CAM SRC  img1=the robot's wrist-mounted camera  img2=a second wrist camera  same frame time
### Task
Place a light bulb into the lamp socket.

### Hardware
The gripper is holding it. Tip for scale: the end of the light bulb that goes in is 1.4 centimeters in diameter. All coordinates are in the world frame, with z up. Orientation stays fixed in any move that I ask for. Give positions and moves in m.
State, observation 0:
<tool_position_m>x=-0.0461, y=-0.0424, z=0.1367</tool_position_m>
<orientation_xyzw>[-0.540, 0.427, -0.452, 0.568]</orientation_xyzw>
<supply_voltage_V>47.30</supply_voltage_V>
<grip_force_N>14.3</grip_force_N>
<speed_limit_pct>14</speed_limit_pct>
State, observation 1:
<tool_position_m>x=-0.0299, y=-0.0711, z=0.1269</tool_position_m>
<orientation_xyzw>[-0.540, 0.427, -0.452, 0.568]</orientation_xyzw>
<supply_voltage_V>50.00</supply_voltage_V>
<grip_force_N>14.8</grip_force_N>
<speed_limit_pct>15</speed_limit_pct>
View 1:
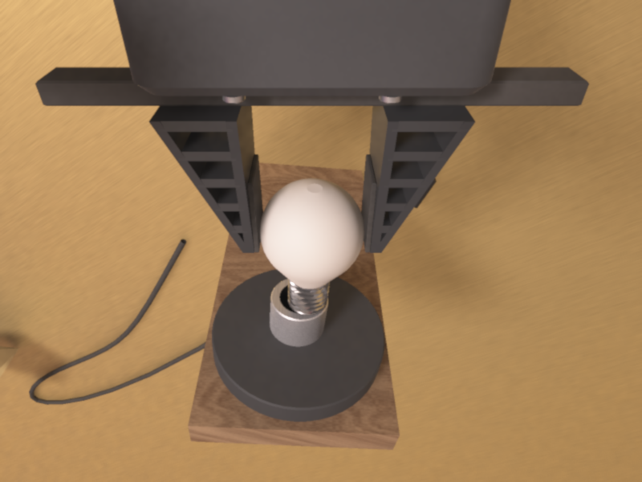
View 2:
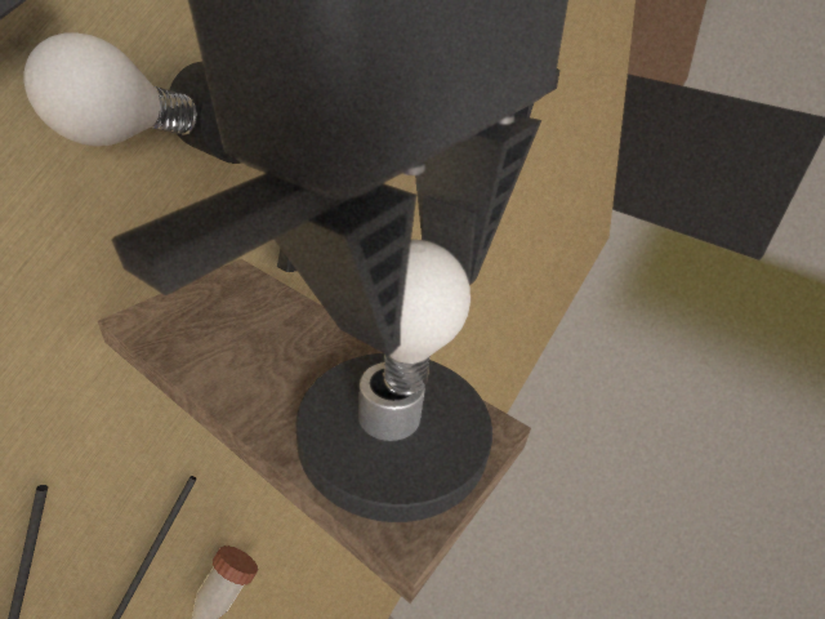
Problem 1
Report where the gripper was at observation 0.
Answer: x=-0.0461, y=-0.0424, z=0.1367

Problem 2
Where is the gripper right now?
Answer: x=-0.0299, y=-0.0711, z=0.1269

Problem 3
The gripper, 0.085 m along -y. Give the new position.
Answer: x=-0.0299, y=-0.1561, z=0.1269
